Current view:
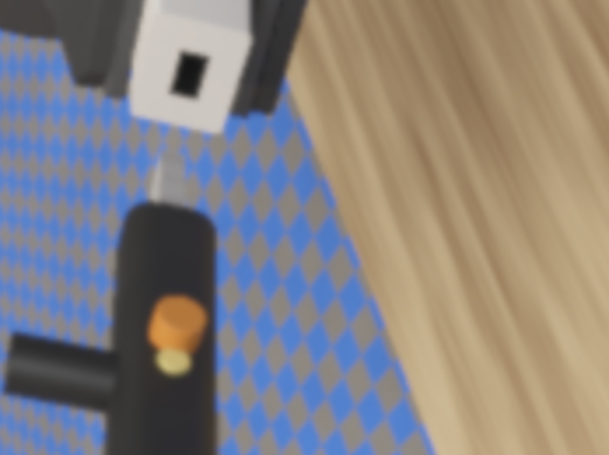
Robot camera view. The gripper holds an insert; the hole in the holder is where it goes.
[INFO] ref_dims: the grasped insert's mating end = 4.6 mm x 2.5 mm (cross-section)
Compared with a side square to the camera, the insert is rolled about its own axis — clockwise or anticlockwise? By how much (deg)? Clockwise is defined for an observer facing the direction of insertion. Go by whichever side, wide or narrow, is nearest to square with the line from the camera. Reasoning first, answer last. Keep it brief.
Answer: Across its tip, its midline runs from (155,168) to (180,174)
Square to the camera, that would run from (155,170) to (180,171)
So it's rolled about 12° clockwise
Final answer: Clockwise, 12 degrees
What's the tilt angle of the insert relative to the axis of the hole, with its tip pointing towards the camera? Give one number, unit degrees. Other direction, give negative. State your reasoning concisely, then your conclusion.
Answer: If it were straight, the insert would be seen about 40° from end-on
It's seen about 36° from end-on
Its back end leans 40 - 36 = 4° nearer to the camera, so its tip points further from the camera
Final answer: -4
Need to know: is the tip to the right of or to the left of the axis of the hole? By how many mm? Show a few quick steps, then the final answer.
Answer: Tip at (168,171), hole at (189,75)
Gap along the axis ≈ 10.5 mm
Pushed straight in, it lands at (170,98)
Its miss has a component of 18.7 px to the left
Scale that way ≈ 9.88 px/mm
Offset = 18.7 / 9.88 = 1.9 mm
Final answer: Left, 1.9 mm
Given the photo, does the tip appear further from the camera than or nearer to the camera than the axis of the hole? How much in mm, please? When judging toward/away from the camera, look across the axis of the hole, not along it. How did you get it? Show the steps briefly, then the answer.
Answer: Tip at (168,171), hole at (189,75)
Gap along the axis ≈ 10.5 mm
Pushed straight in, it lands at (170,98)
Its miss has a component of 24.0 px further from the camera
Scale that way ≈ 8.73 px/mm
Offset = 24.0 / 8.73 = 2.7 mm
Final answer: Further, 2.7 mm
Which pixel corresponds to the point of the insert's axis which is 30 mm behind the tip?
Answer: (161,392)
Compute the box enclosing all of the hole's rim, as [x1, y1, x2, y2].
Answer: [167, 48, 211, 101]
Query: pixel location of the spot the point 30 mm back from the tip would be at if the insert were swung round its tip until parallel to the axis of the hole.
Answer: (162,409)
